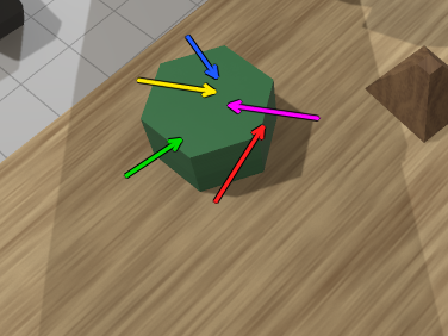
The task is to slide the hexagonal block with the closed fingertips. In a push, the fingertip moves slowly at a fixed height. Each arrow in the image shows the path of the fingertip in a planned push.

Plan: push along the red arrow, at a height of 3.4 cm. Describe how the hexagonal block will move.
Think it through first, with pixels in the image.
The push goes from (215, 201) to (262, 127).
In the image, it goes mostly up.
The center of mass is at (212, 118). Projected to the push's height, it's at (210, 107).
The push's line passes right of the center of mass.
Pushing up, right of the center of mass, turns it counterclockwise.
Answer: It slides, and turns counterclockwise by about 30° (seen from above).
